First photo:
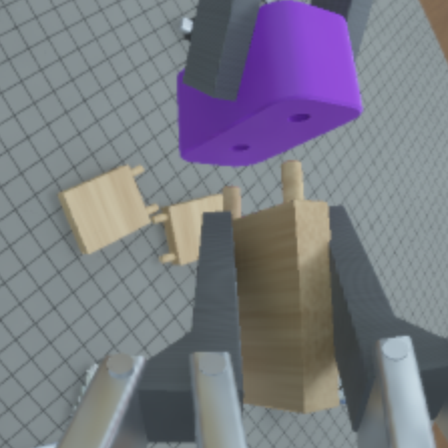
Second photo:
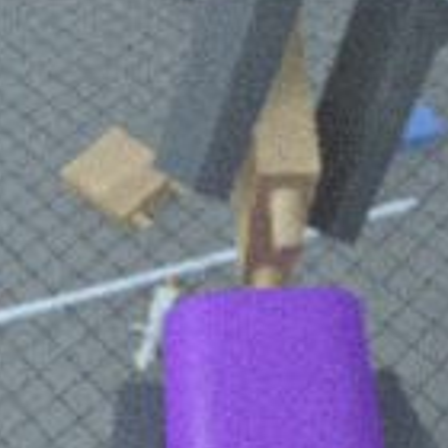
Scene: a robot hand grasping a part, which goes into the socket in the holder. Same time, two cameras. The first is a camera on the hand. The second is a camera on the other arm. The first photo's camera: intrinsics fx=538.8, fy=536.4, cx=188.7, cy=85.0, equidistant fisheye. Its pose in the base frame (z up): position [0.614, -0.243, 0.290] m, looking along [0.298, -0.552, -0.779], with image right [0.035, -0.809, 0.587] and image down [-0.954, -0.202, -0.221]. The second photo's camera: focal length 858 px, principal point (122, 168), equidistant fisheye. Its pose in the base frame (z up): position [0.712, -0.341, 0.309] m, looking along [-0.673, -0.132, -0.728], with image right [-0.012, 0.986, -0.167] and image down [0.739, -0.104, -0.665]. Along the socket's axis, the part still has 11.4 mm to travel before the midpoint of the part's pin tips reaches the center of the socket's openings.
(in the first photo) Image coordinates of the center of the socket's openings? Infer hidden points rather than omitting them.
(267, 134)
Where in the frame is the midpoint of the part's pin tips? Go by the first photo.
(258, 175)
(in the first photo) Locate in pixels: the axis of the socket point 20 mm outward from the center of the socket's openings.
(274, 208)
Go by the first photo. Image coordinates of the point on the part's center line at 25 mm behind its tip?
(263, 274)
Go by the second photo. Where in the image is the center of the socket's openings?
(263, 353)
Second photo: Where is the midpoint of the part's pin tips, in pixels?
(279, 289)
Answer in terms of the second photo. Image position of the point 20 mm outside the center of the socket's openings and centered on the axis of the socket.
(253, 243)
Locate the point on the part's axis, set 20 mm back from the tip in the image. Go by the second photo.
(271, 187)
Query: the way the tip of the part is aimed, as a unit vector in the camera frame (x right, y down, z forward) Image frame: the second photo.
[-0.02, 0.82, -0.56]
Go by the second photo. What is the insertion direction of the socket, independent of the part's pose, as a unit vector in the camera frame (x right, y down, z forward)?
[0.01, 0.82, -0.57]
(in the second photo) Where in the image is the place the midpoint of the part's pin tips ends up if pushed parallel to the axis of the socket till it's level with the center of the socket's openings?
(286, 353)
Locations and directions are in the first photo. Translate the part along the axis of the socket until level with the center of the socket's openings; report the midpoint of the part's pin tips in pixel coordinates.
(254, 133)
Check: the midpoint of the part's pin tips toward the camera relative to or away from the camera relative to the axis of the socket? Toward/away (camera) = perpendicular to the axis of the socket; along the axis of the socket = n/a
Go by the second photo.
away
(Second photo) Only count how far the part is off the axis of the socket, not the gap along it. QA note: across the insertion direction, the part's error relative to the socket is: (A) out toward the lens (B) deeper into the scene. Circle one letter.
B
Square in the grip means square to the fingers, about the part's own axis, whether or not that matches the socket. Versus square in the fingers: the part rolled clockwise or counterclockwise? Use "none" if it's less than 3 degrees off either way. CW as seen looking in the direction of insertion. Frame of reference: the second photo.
clockwise
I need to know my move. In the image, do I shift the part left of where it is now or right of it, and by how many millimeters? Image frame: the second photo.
Left of it, 4 mm
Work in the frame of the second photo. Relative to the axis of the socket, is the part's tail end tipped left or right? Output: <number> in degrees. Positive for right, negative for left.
2
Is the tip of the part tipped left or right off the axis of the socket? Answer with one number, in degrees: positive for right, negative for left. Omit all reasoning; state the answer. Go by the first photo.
2
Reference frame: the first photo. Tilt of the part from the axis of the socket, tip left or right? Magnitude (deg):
right, 2 degrees
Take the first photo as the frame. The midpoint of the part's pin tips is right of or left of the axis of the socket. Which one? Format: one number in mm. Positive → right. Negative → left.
-3
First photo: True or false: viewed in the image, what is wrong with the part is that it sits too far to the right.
False
